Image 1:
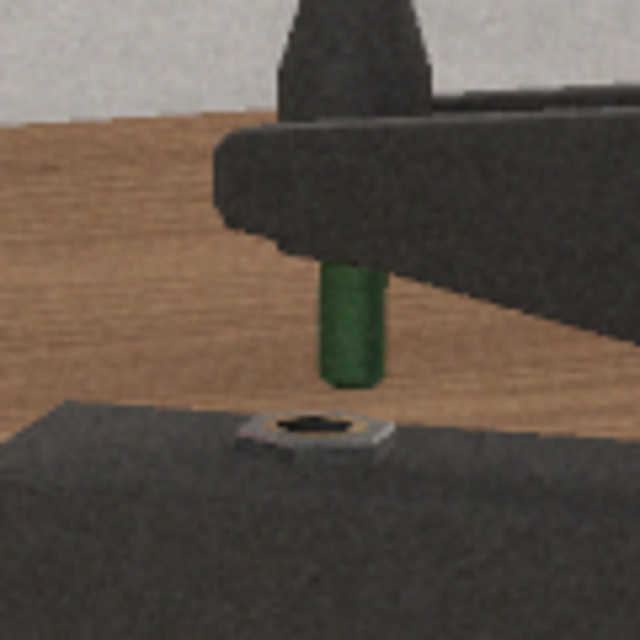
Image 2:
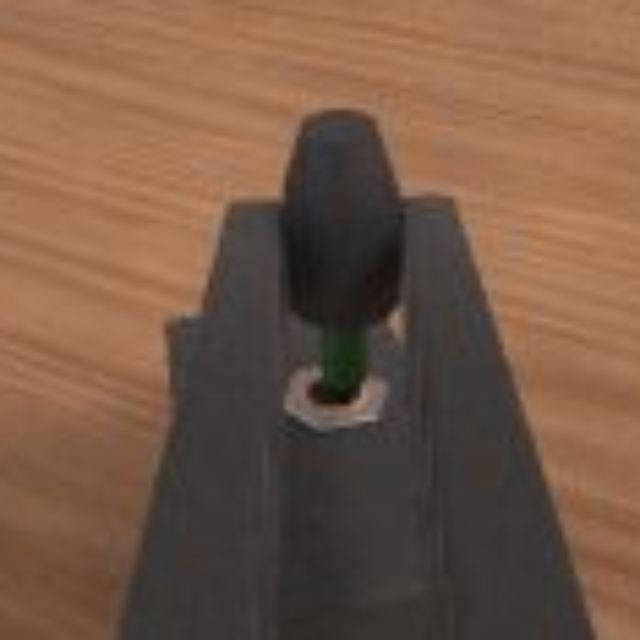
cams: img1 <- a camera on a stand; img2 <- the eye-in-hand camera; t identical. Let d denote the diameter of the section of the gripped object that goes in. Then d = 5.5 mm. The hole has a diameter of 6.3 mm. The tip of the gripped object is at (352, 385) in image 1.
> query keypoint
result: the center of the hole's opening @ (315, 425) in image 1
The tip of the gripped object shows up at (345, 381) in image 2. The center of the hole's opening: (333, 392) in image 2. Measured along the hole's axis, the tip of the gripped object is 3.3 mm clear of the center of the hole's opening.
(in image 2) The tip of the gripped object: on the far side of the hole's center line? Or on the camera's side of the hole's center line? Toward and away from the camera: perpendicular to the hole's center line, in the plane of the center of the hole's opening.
camera's side

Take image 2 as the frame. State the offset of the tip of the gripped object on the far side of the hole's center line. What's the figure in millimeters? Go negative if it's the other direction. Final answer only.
-2.5

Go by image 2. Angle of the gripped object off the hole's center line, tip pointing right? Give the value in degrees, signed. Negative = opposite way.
0
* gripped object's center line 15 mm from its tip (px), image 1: (354, 199)
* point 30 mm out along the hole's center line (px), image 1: (321, 51)
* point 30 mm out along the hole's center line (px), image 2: (325, 163)
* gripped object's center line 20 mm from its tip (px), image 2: (341, 228)
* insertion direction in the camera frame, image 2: [0.05, 0.87, 0.49]
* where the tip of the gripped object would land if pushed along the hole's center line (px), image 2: (346, 404)
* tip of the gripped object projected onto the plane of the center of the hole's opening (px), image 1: (351, 426)

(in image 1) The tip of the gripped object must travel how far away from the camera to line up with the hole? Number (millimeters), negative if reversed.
0.0
